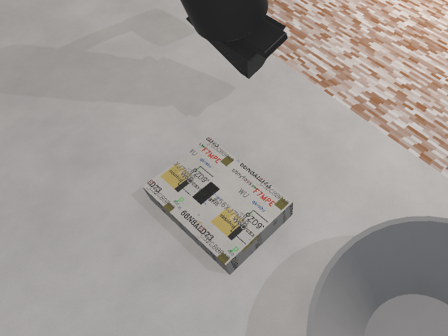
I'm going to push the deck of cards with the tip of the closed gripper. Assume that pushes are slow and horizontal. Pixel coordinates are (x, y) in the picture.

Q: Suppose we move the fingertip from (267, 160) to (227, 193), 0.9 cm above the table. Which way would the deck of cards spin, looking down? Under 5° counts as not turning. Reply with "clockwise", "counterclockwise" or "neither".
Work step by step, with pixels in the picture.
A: In the picture, it goes mostly left.
The center of mass is at (218, 200).
The push's line passes through the center of mass.
Pushing left, through the center of mass, slides it with almost no turn.
Answer: neither
